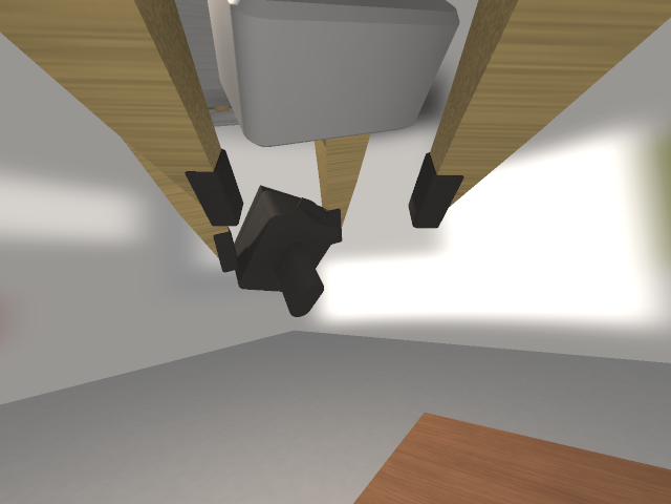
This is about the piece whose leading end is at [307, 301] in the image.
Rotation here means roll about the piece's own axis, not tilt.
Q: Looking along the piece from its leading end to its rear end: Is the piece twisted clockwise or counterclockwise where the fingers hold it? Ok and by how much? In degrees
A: clockwise, 27°
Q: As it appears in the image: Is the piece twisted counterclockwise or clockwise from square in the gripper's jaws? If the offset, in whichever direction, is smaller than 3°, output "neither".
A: clockwise
